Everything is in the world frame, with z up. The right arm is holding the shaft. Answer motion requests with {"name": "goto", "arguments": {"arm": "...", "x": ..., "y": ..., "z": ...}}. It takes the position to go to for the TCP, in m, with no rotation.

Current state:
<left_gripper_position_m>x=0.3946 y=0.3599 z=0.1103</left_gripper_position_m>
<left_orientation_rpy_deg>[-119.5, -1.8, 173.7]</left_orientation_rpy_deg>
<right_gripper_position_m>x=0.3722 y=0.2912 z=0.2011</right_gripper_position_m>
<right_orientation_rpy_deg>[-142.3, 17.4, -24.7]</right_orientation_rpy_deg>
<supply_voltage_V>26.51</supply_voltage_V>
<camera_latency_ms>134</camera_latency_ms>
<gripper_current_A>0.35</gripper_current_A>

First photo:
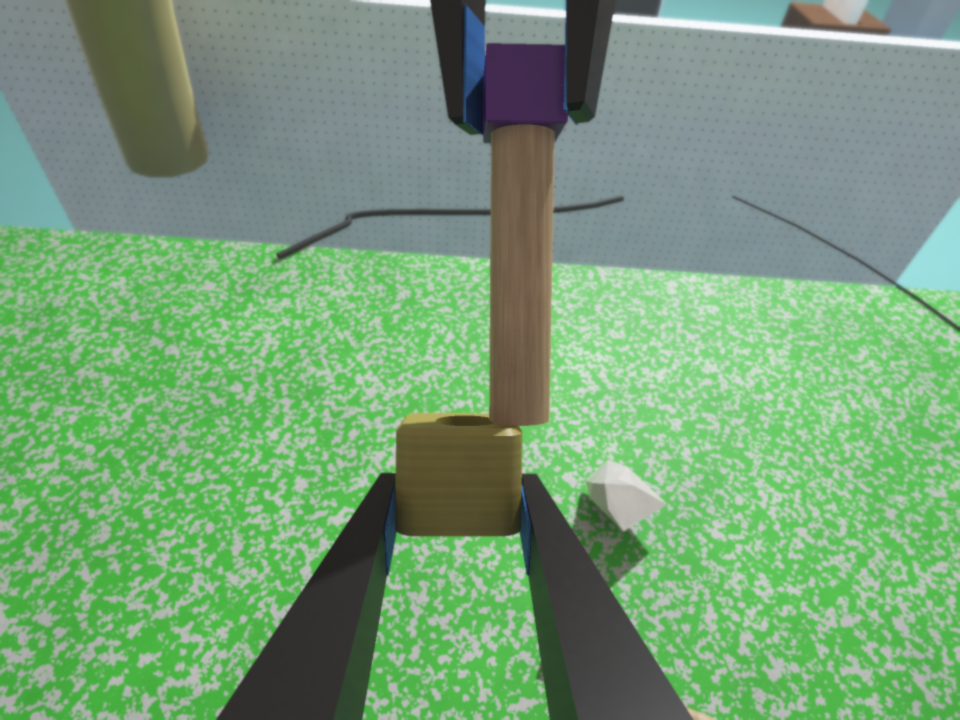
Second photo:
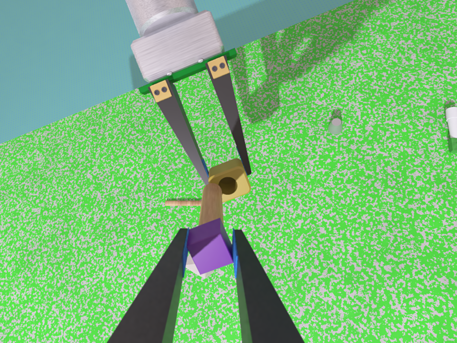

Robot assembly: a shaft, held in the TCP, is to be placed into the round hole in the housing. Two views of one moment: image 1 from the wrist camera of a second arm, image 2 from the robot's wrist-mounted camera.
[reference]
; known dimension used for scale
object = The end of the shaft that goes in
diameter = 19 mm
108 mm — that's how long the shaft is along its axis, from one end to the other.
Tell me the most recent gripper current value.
0.35 A
